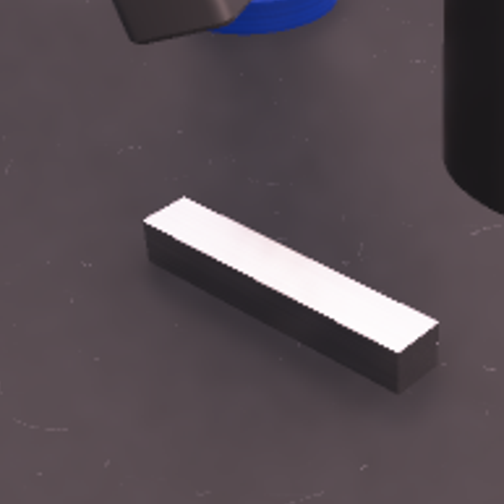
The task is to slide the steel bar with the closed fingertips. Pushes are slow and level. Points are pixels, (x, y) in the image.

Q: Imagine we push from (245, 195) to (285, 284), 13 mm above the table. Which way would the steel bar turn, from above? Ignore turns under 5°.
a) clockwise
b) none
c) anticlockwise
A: c
